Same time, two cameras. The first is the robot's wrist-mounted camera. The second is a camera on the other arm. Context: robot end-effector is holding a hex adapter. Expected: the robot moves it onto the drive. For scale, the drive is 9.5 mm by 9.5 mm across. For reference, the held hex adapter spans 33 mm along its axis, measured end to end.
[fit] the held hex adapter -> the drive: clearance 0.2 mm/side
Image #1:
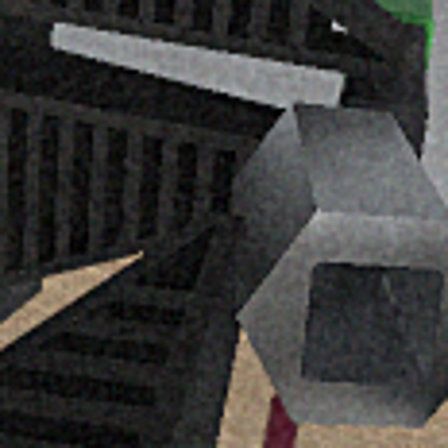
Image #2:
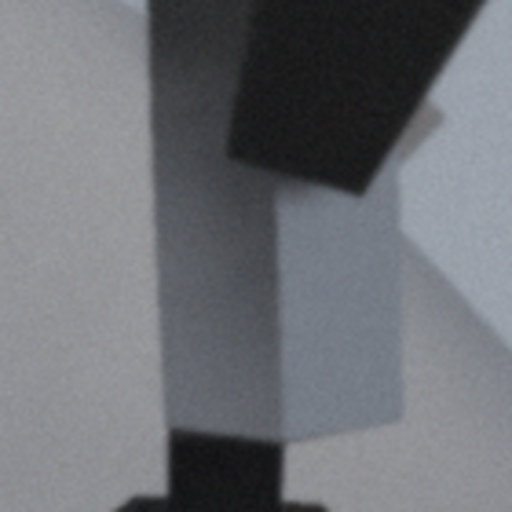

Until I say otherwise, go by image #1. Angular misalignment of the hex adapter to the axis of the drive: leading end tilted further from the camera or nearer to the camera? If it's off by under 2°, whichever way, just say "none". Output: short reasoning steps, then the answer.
Leading end at [331, 187]
30 mm back along its center line: [366, 309]
If it were straight, that would be at [301, 328]
The difference has a component of 26.1 px nearer to the camera
At about 11.21 px/mm, that's 26.1 / 11.21 = 2.3 mm
Its tail end leans asin(2.3 / 30) = 4° that way, so its leading end points further from the camera
Final answer: further

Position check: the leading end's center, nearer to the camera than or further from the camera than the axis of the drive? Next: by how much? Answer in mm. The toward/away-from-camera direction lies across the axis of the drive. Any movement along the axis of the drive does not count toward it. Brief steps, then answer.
Image #1: leading end at [331, 187], drive at [377, 145]
Image #2: leading end at [283, 410], drive at [229, 419]
Let g be the gap along the axis, d the offset away from image #1's camera, and s the offset to the right in image #1
s ≈ -4.0 mm
In image #1 it looks 4.9 mm out along the axis: 0.33 g + 0.94 d + 0.05 s = 4.9
In image #2 it looks 0.7 mm out along the axis: 0.92 g - 0.03 d + 0.4 s = 0.7
Solving: g = 2.6 mm, d = 4.5 mm
Final answer: 4.5 mm further
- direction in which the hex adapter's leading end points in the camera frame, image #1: [-0.17, -0.19, 0.97]
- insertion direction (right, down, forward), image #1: [0.00, -0.24, 0.97]
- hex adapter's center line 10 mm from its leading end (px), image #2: [279, 283]
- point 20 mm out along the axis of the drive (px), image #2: [236, 179]
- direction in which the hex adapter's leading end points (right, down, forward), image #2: [0.03, 0.99, 0.13]
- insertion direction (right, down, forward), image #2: [-0.04, 0.96, 0.29]
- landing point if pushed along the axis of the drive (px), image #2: [282, 442]
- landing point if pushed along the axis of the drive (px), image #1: [333, 178]

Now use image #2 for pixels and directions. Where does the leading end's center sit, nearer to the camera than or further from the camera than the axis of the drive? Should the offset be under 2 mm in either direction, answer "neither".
nearer

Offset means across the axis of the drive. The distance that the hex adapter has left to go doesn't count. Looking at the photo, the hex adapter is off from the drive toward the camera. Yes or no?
Yes
